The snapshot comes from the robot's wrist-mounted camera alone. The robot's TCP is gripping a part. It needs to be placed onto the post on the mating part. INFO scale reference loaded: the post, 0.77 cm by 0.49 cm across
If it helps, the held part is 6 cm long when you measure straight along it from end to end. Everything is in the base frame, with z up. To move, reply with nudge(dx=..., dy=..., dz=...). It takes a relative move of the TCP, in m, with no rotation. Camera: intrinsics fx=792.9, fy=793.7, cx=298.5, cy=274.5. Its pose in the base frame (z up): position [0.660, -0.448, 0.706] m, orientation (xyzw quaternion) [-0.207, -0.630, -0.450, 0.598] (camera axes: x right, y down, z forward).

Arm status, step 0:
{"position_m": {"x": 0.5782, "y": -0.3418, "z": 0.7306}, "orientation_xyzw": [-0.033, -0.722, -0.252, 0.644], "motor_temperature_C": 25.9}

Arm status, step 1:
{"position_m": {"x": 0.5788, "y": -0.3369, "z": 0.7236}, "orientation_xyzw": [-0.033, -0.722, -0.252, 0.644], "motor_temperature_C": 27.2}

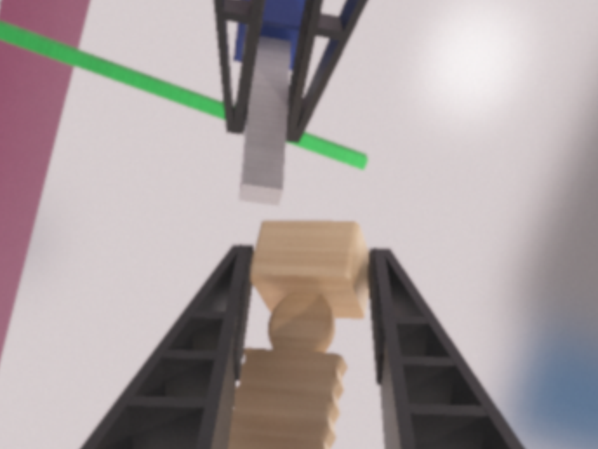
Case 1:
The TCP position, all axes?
{"x": 0.5788, "y": -0.3369, "z": 0.7236}

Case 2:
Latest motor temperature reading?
27.2 C

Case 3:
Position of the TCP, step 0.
{"x": 0.5782, "y": -0.3418, "z": 0.7306}

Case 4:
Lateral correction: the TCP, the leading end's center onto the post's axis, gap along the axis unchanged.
nudge(dx=0.0017, dy=0.0050, dz=-0.0098)
